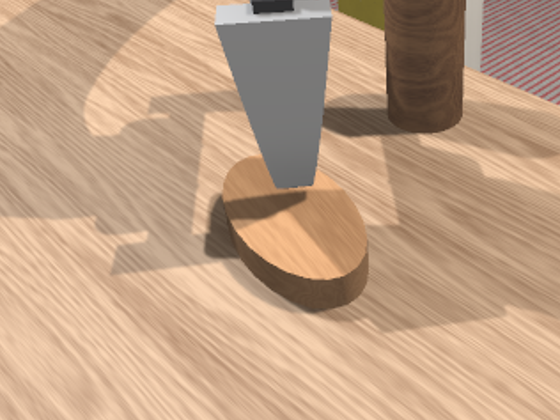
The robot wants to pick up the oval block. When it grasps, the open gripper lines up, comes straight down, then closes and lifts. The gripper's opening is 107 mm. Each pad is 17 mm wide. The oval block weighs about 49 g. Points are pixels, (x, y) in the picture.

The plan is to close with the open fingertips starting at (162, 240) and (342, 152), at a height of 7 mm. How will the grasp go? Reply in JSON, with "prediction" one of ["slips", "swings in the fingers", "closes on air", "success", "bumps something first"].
{"prediction": "success"}
